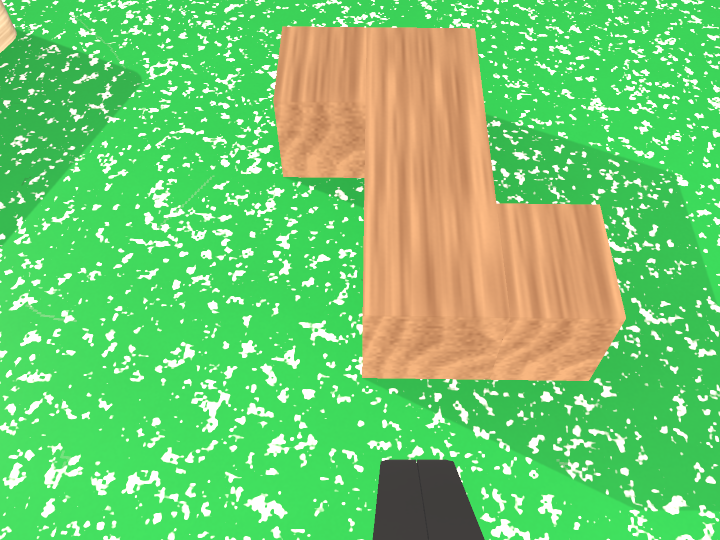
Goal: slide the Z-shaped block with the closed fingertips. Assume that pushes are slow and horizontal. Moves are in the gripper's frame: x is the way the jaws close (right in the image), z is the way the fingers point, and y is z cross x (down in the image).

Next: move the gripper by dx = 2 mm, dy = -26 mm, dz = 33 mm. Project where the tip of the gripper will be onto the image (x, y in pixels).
[418, 273]

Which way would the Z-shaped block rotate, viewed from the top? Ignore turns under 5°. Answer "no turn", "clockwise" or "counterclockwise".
no turn
